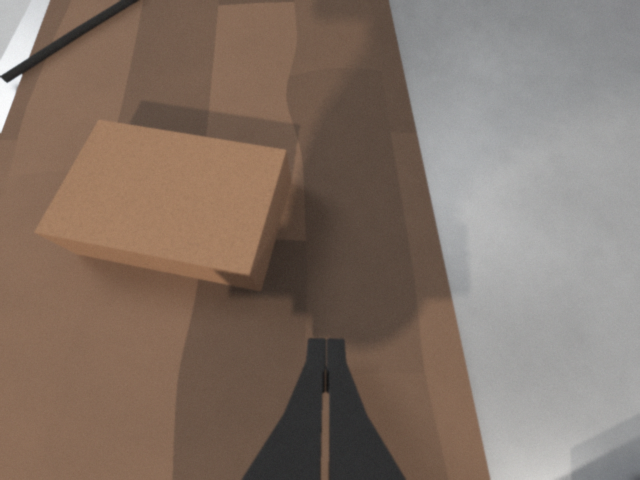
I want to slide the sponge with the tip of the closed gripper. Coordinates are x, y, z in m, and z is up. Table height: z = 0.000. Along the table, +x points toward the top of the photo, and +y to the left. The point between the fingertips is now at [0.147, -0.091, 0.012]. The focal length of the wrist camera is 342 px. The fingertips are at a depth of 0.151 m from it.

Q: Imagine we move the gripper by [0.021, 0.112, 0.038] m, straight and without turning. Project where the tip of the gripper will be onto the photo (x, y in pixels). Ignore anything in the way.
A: [22, 279]

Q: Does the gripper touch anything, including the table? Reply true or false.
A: false
